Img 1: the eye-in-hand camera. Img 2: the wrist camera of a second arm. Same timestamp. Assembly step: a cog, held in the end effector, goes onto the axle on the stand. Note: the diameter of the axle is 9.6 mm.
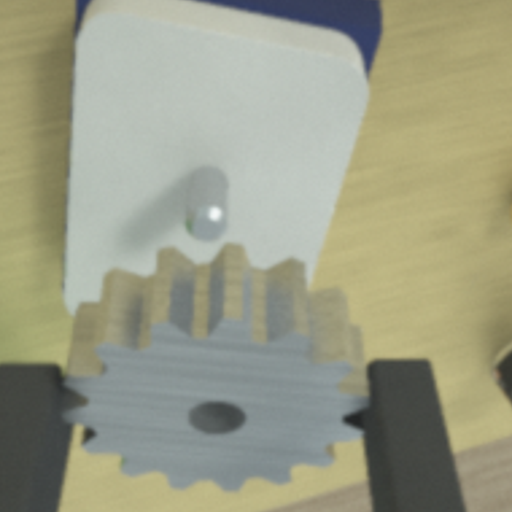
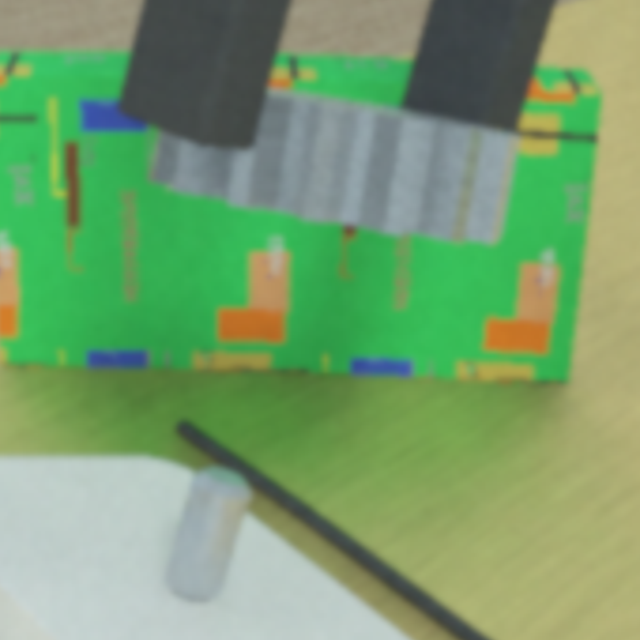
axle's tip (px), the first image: [206, 228]
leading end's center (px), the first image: [218, 347]
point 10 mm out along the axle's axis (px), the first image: [204, 255]
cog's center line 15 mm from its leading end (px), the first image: [216, 417]
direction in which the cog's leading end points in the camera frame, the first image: [-0.02, -0.80, 0.59]
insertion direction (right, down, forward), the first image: [-0.03, -0.71, 0.71]
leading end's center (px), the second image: [325, 206]
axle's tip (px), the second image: [224, 476]
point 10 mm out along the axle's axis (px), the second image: [241, 417]
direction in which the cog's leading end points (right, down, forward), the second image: [-0.14, 0.91, 0.38]
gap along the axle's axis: 46.6 mm
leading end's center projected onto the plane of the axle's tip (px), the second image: [239, 497]
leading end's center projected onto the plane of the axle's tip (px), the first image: [222, 202]
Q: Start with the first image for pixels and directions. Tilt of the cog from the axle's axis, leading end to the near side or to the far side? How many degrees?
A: near side, 9°
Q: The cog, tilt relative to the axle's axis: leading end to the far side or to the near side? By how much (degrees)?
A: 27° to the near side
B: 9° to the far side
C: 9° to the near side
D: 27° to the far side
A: C
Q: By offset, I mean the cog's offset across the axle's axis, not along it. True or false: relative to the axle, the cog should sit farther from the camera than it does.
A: True
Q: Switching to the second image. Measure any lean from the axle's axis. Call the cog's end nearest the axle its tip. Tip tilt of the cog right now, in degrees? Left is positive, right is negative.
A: -7°
